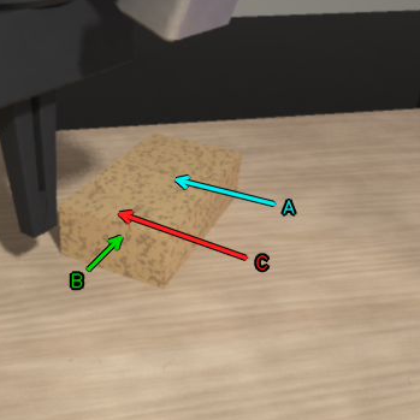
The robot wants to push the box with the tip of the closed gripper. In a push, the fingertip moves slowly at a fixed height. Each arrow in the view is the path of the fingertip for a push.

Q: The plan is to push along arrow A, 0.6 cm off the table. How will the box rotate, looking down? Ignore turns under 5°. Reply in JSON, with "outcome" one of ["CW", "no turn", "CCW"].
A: {"outcome": "CCW"}
